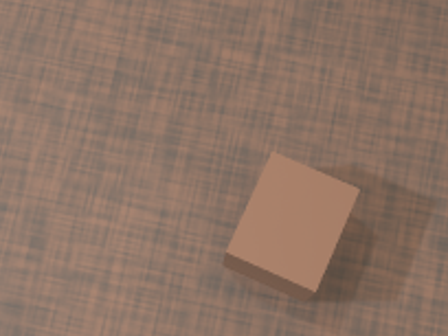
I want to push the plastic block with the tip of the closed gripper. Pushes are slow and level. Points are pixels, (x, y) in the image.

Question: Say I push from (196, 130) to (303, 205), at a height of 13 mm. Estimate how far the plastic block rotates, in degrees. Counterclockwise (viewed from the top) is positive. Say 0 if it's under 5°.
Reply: -40
